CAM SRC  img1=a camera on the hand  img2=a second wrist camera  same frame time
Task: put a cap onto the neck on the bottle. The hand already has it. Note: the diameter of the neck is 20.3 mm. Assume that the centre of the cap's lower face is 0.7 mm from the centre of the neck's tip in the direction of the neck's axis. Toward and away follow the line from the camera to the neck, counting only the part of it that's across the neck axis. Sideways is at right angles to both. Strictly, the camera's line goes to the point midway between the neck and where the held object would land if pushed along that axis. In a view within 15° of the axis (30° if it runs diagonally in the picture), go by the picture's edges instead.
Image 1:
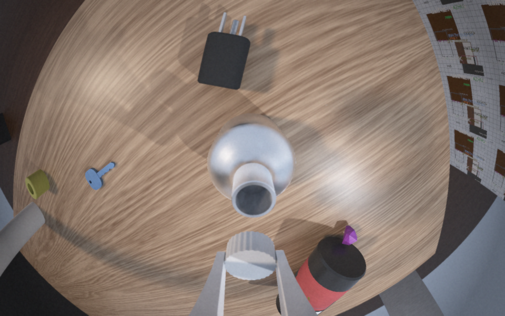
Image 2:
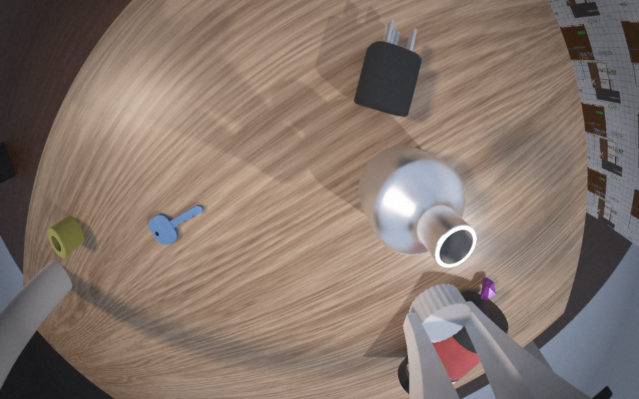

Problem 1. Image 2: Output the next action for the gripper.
Swing the cap's rear end 3 deg farther from the camera, pivoting on its leading end. Shift the cap 21.7 mm right and 22.4 mm closer to the camera. Then push it straight on.
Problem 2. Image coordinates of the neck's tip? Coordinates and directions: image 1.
(253, 200)
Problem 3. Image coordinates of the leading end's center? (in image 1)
(250, 248)
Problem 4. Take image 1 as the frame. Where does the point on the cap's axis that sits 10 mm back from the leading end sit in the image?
(250, 262)
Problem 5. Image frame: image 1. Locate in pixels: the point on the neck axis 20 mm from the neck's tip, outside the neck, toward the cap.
(255, 232)
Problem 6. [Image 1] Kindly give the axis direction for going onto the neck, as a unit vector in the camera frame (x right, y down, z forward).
[-0.03, -0.37, 0.93]
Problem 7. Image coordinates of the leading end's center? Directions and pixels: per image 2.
(434, 304)
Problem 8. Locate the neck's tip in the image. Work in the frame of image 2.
(456, 247)
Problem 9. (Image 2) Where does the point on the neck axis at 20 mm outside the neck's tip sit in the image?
(483, 278)
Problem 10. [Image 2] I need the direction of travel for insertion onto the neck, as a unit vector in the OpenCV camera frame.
[-0.03, -0.37, 0.93]
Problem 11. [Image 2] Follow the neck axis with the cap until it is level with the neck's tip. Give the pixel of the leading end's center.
(434, 303)
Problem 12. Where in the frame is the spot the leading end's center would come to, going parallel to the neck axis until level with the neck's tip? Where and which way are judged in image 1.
(250, 247)
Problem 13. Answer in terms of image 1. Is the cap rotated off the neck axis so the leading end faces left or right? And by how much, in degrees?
Right, 2 deg
